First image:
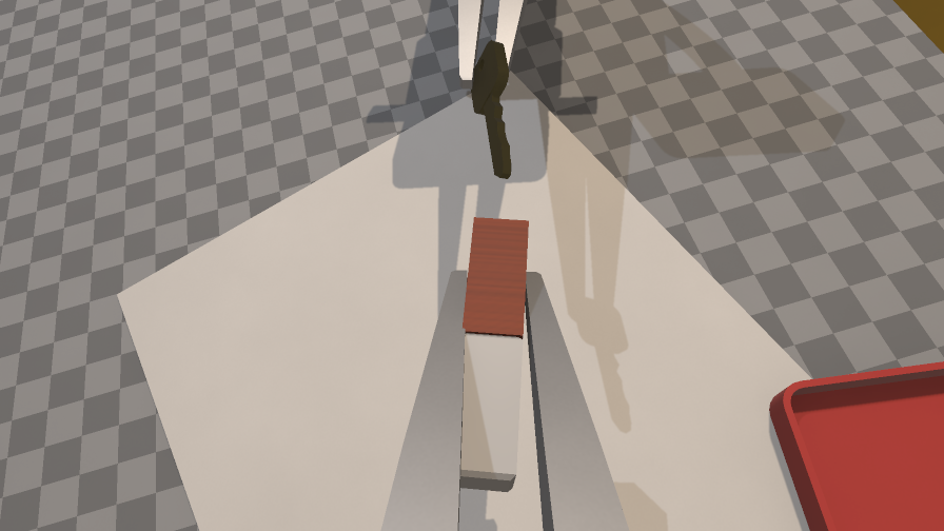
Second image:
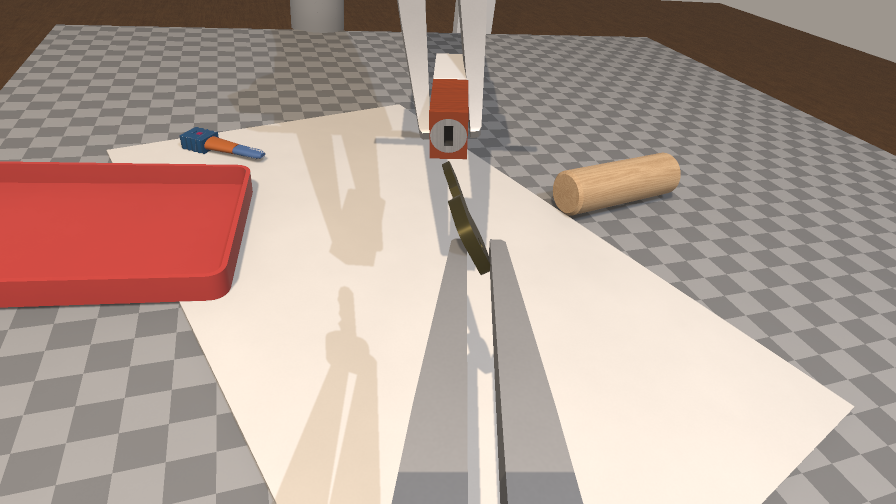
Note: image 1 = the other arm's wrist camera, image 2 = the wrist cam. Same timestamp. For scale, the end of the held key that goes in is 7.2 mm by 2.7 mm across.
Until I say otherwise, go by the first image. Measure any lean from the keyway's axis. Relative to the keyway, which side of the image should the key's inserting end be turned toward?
Left
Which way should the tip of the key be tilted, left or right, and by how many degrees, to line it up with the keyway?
Left, 11 degrees
